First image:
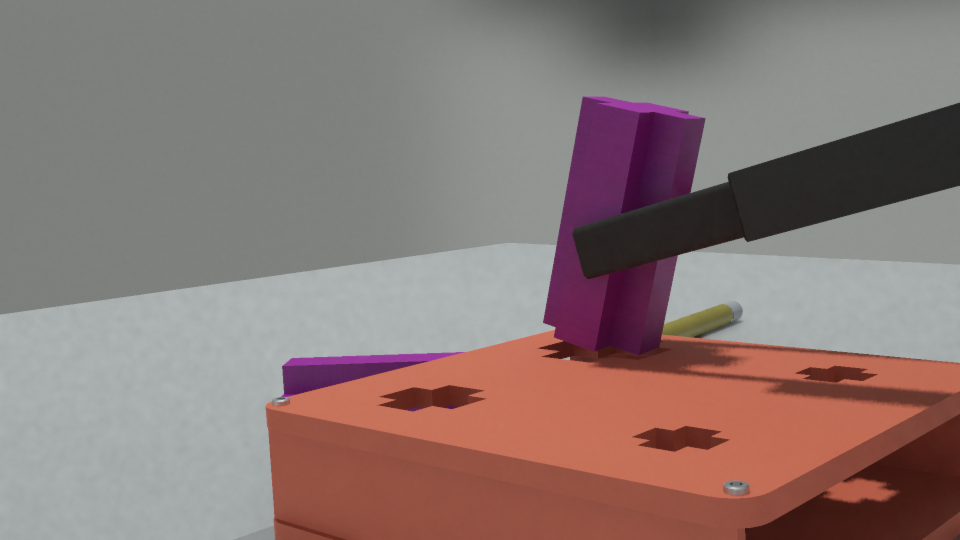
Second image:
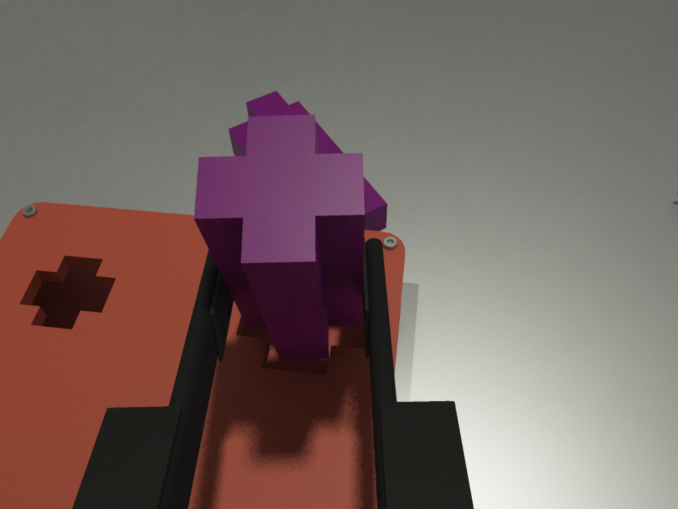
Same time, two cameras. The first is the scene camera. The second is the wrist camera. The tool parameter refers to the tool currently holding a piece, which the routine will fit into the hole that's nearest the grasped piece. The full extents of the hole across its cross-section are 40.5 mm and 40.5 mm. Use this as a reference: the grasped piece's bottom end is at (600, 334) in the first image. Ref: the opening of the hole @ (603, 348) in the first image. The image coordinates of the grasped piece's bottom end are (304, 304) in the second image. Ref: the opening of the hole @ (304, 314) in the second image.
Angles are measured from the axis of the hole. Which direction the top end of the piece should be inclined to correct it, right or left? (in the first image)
It should be inclined to the left.

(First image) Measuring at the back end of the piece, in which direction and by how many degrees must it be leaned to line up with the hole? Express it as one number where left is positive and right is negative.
+12°

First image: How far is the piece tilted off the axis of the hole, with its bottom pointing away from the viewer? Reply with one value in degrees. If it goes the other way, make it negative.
7

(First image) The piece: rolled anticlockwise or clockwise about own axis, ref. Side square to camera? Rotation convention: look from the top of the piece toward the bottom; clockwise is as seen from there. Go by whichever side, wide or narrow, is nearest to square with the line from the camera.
clockwise

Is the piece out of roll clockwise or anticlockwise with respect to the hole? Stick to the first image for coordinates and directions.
anticlockwise

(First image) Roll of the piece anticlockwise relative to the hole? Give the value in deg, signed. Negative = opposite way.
8

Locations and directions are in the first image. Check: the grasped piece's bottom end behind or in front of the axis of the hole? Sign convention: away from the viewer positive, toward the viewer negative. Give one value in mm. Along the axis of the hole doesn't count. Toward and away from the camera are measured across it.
0.7
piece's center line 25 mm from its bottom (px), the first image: (614, 261)
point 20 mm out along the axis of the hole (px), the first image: (601, 287)
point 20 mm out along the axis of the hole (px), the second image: (300, 278)
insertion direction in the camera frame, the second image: [0.03, 0.61, 0.79]
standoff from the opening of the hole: 4.4 mm
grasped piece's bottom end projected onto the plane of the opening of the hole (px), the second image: (305, 311)
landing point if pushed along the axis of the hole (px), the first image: (601, 348)

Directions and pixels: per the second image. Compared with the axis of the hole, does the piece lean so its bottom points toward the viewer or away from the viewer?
away

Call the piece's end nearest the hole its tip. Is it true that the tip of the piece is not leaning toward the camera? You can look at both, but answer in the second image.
Yes
